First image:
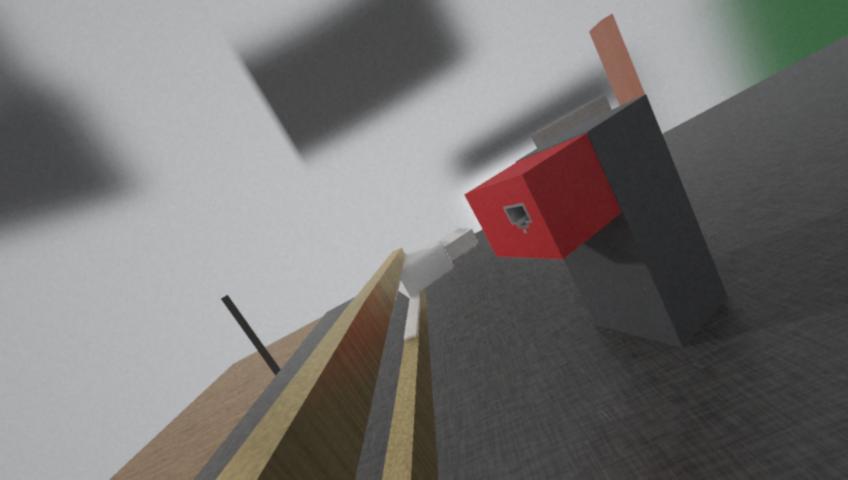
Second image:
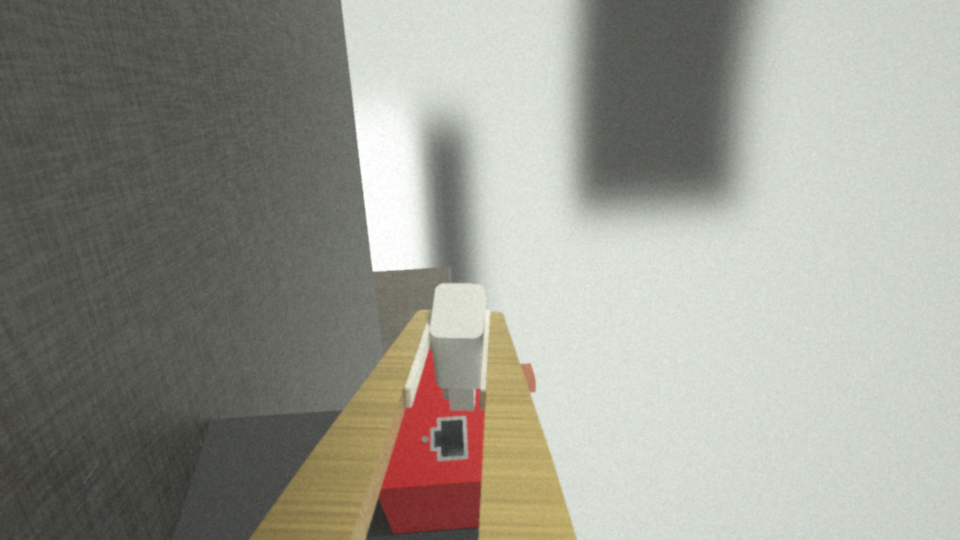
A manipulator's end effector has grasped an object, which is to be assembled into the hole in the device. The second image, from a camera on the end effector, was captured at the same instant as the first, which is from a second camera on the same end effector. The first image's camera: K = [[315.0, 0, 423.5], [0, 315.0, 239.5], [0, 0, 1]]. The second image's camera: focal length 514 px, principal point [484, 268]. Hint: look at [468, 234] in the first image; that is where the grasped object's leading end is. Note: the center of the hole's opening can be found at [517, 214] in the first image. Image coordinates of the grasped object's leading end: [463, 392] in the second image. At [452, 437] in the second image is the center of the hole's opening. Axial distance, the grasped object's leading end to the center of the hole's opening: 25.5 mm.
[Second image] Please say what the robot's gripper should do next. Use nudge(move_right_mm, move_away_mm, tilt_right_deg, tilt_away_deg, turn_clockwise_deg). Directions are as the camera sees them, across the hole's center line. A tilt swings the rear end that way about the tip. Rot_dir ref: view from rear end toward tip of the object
nudge(-4.6, -0.6, 0, -1, -6)
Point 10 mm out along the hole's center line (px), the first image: [501, 225]
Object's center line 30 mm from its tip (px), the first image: [409, 273]
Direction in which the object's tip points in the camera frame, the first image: [0.80, -0.51, 0.30]
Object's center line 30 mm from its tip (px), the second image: [459, 325]
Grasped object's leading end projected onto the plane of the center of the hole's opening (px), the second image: [466, 434]
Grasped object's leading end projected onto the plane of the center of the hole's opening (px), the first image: [511, 205]
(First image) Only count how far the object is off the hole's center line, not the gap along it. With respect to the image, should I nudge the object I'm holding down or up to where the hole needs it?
down
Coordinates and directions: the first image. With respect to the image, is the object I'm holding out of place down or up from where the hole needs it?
up
